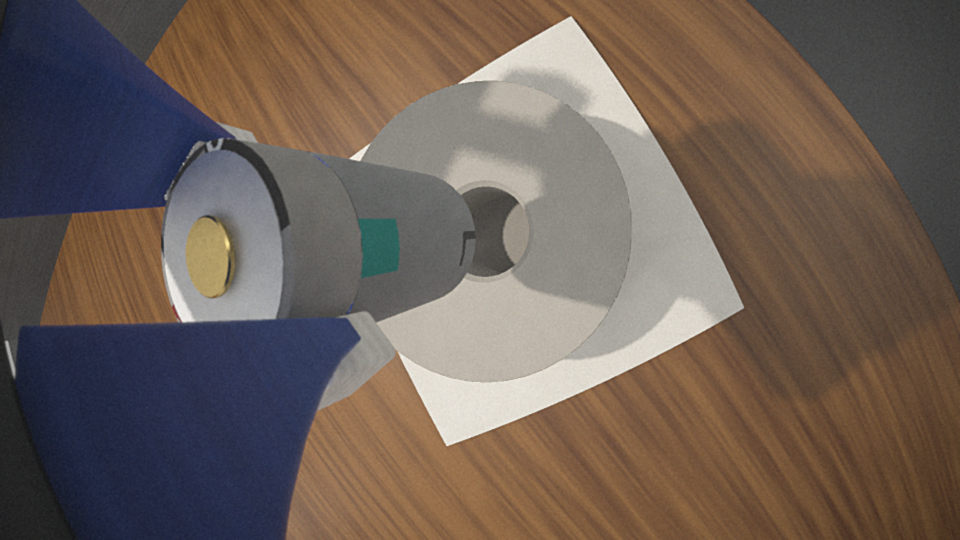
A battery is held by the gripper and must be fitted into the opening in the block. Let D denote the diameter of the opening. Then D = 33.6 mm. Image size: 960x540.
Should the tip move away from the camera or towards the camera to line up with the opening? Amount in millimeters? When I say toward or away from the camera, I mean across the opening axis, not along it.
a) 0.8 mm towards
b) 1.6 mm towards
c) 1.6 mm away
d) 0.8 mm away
b
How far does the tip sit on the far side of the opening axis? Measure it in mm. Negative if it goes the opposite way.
1.6
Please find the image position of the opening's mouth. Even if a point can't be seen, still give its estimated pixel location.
[482, 231]
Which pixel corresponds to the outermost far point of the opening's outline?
[440, 227]
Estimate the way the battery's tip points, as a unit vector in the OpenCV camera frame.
[0.34, -0.07, 0.94]
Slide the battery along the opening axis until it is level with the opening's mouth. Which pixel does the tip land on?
[477, 242]
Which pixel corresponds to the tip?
[415, 238]
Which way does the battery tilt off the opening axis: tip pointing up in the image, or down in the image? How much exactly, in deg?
Up, 4°
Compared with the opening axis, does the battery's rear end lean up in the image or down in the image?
Down
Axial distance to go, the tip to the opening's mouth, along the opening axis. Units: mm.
52.3 mm
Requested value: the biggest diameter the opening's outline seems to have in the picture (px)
92 px
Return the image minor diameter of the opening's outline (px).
87 px
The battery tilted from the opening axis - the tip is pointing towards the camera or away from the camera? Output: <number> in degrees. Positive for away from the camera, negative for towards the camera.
-2
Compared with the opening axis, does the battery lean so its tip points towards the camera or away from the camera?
Towards
